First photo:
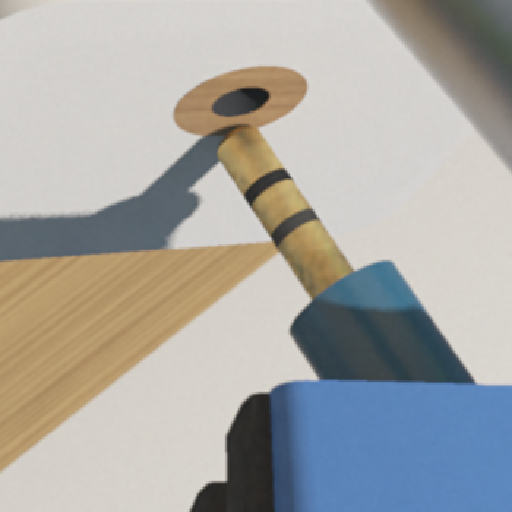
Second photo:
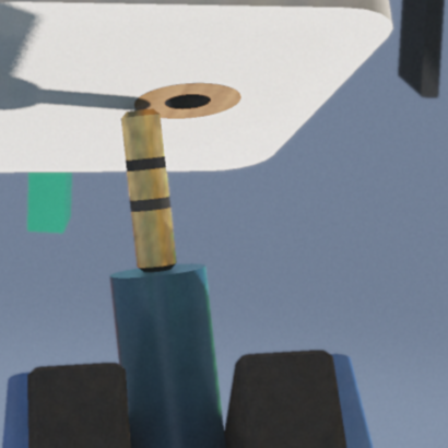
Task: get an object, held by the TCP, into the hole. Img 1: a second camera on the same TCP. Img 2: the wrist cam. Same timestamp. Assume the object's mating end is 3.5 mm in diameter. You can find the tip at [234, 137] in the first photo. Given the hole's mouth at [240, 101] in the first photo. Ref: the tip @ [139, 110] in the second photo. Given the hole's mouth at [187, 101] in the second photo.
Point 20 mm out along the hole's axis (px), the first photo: [314, 378]
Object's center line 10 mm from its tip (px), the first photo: [310, 251]
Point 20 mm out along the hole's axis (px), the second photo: [206, 331]
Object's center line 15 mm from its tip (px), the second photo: [158, 282]
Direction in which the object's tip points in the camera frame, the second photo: [-0.11, -0.99, 0.07]
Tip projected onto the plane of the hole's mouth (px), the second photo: [139, 104]
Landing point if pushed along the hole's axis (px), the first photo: [232, 131]
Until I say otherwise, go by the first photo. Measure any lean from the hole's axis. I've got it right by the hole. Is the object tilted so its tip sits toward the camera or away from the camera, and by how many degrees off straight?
Tip toward the camera, 2°
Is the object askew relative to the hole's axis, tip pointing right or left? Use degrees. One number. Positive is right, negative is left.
-18
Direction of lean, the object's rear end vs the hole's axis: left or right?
Right
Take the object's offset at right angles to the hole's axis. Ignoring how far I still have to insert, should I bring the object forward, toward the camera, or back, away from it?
I should bring it forward.
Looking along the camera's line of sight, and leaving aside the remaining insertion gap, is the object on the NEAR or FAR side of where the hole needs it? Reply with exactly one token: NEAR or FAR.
FAR
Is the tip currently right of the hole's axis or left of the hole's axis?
Left
